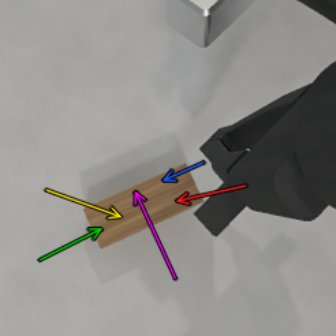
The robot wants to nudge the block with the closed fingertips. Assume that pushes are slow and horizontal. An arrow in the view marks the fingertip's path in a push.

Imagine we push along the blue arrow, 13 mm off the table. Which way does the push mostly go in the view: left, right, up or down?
left

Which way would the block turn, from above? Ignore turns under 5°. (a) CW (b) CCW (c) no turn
b
